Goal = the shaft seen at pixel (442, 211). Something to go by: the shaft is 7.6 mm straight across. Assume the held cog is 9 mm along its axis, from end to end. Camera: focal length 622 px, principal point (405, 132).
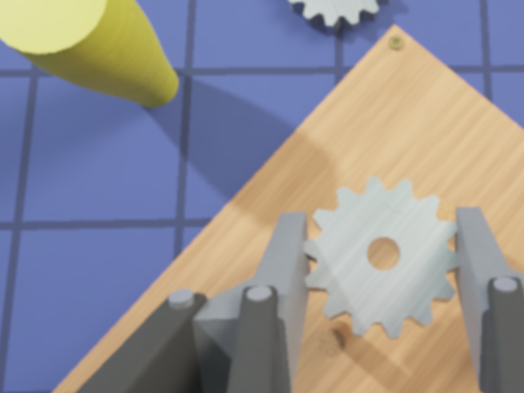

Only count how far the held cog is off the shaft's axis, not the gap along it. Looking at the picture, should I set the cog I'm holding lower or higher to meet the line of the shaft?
higher

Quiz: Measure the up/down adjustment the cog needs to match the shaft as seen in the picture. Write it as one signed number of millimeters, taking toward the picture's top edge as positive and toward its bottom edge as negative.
+14.1 mm

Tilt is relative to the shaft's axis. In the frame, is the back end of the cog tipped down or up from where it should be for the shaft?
up

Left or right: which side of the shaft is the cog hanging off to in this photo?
left

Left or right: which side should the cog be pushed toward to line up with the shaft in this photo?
right

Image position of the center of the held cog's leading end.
(382, 259)

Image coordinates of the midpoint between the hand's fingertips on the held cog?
(382, 244)

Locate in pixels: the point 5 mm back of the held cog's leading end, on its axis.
(382, 256)

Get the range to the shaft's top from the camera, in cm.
18.2 cm

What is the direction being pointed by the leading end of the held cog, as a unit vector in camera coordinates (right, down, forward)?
[-0.07, 0.37, 0.93]

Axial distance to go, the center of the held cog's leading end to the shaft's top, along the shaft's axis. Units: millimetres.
Hard to tell from nearly end-on: roughly 1 to 20 mm. A look from the side would help.

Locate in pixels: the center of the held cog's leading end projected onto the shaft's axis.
(447, 205)

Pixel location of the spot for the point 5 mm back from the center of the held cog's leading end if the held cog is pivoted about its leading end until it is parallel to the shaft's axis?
(382, 259)

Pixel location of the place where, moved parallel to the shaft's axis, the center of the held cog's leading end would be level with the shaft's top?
(382, 260)

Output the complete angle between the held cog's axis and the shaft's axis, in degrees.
9°
